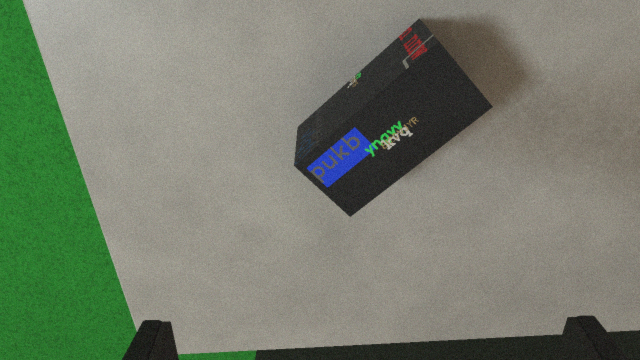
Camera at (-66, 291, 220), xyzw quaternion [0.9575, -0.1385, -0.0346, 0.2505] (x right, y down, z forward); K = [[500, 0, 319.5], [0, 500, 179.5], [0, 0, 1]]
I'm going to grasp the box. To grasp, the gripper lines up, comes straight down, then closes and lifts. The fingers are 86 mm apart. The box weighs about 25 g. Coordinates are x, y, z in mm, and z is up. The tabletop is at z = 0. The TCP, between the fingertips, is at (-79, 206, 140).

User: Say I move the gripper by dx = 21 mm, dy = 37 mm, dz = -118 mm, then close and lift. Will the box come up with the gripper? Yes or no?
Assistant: No

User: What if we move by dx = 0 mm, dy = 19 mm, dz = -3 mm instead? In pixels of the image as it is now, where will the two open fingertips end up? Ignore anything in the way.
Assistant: (141, 265) and (548, 261)
